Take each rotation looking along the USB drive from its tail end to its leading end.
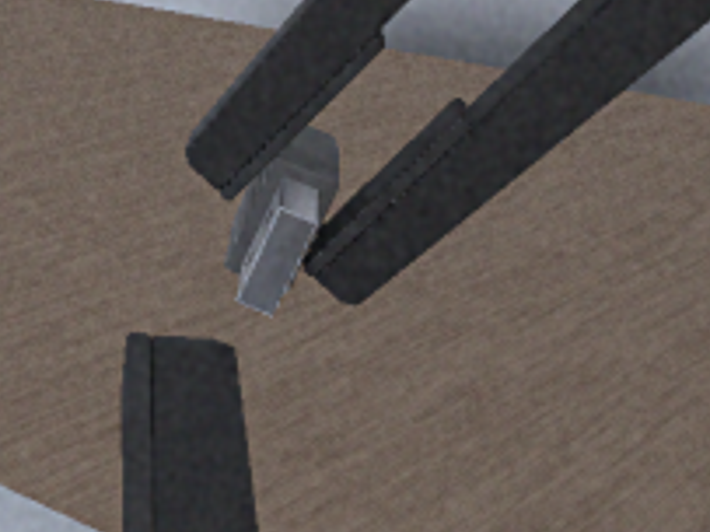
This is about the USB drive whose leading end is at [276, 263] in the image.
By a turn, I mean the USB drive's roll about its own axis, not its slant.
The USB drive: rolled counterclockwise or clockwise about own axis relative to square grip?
clockwise
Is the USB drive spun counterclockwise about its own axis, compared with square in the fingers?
no
